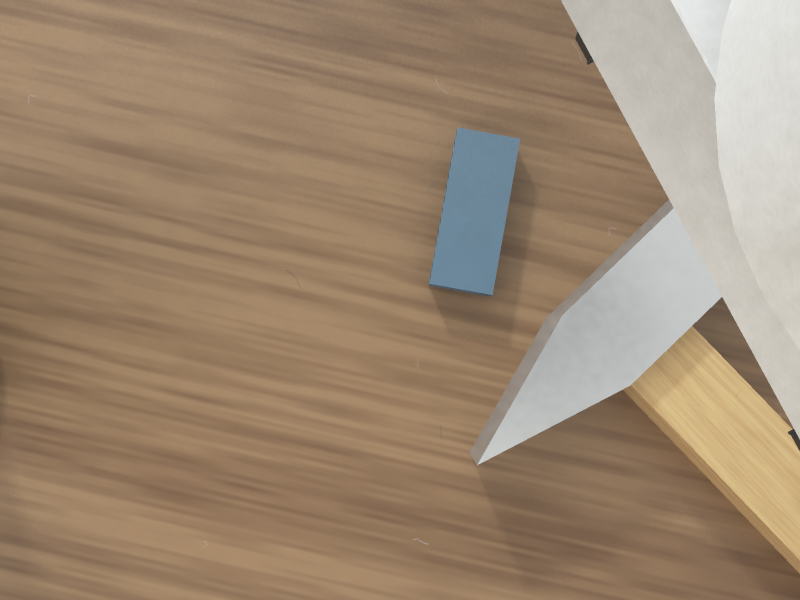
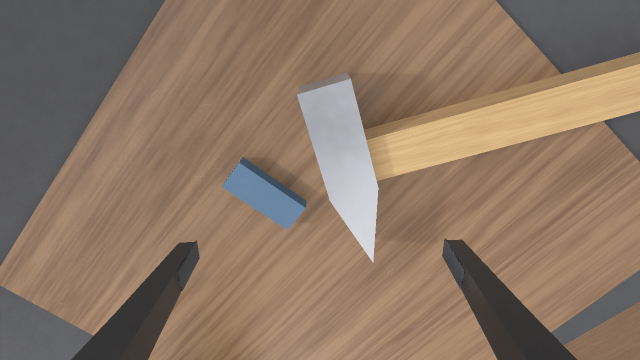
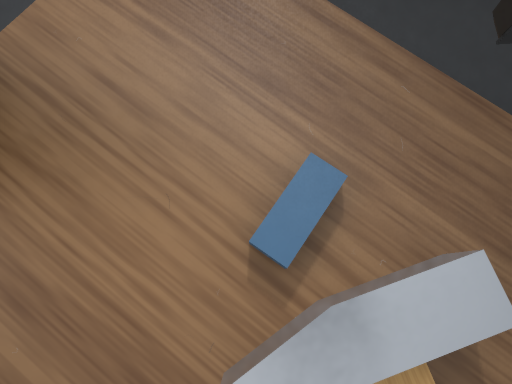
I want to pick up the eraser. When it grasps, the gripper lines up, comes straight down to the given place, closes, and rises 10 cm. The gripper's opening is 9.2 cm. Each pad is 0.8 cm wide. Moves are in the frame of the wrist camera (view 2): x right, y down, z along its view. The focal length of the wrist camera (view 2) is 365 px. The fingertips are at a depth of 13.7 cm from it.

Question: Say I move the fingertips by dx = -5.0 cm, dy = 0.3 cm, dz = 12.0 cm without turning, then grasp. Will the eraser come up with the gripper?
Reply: No.
